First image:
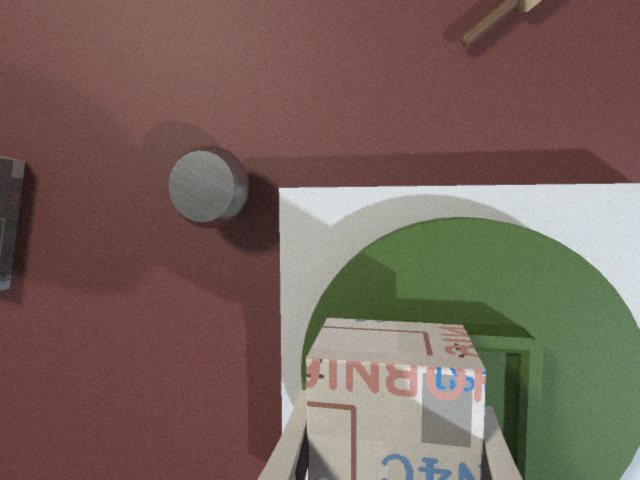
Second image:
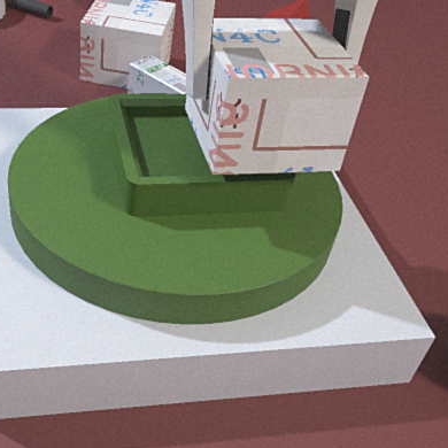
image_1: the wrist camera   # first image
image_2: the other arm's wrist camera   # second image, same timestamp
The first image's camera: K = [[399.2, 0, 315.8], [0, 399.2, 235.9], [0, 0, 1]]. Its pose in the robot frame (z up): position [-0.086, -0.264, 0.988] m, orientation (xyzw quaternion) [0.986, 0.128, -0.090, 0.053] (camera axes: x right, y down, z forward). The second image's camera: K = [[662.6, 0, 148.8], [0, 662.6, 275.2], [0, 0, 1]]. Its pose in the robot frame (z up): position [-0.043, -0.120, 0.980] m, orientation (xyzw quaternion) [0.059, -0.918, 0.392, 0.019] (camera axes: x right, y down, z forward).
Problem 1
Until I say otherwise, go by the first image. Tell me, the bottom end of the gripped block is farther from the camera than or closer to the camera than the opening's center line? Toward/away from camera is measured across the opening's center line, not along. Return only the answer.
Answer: closer

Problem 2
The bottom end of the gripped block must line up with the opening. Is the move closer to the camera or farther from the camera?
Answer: farther

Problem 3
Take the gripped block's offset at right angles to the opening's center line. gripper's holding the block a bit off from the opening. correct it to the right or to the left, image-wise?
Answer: to the right

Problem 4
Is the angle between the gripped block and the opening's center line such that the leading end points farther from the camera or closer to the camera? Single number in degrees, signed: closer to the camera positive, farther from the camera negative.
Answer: +2
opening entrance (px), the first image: (446, 418)
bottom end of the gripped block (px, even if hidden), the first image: (392, 383)
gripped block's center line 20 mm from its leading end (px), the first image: (391, 417)
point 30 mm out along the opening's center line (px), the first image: (460, 477)
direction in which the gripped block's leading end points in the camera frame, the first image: [0.19, -0.11, 0.98]
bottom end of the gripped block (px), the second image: (258, 139)
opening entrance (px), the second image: (197, 133)
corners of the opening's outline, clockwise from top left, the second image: (124, 101), (242, 100), (277, 169), (143, 173)
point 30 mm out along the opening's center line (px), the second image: (208, 54)
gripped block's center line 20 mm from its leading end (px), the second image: (269, 84)
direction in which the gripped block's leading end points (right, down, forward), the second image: [-0.08, 0.74, 0.67]
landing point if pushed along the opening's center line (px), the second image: (254, 153)
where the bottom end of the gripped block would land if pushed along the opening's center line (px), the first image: (392, 376)
